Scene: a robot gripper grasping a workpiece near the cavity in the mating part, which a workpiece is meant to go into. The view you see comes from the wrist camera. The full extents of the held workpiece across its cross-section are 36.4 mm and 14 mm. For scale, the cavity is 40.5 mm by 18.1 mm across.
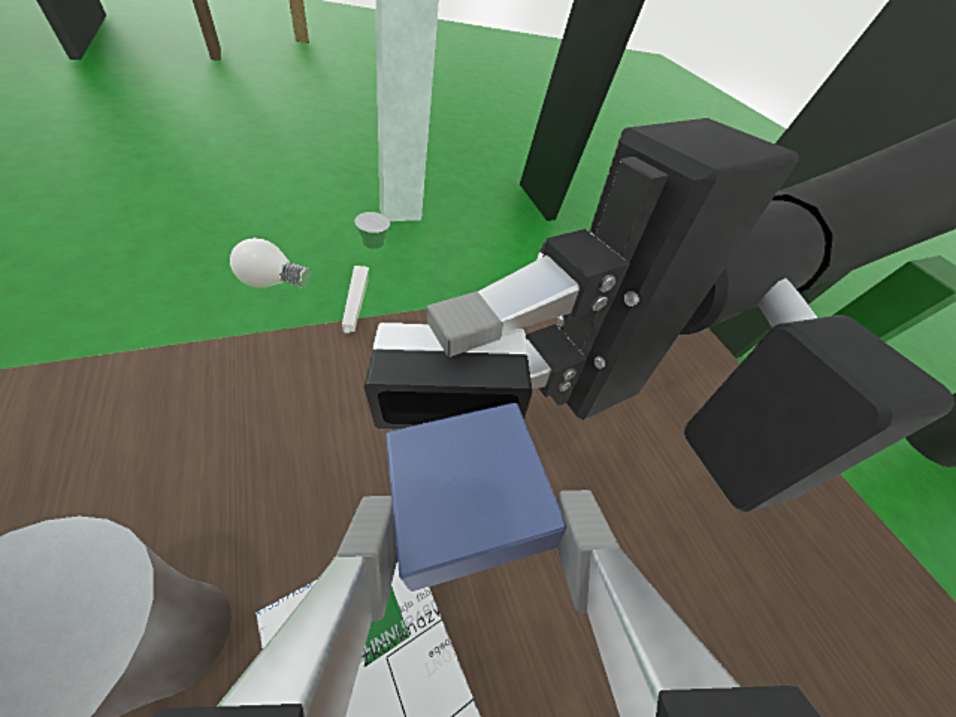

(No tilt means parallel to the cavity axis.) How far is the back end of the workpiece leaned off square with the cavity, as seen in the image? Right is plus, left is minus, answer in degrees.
14°
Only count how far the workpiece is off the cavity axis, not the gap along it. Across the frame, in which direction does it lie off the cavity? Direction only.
right
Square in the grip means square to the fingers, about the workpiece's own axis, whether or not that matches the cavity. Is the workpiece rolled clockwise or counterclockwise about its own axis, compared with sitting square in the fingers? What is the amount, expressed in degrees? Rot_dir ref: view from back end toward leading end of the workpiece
Counterclockwise, 1°
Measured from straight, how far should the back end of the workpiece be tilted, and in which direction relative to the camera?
3°, away from the camera
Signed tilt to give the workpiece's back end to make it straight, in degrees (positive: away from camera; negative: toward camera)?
+3°
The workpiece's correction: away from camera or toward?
Away from the camera.
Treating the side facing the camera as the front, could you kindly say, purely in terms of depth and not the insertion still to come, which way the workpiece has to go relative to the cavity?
Toward the back
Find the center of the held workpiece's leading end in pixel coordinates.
(454, 429)
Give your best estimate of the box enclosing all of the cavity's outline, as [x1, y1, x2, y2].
[376, 390, 520, 426]
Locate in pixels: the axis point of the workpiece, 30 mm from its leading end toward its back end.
(482, 541)
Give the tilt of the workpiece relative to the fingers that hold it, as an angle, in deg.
35°
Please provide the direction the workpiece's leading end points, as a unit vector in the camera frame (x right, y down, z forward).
[-0.25, -0.70, 0.67]
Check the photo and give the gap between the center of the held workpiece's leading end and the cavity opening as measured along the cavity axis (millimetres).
7.1 mm
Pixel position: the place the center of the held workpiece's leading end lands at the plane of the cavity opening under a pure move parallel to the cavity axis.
(455, 407)
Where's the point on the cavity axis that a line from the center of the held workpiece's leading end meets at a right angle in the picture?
(448, 431)
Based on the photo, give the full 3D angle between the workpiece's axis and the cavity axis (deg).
14°
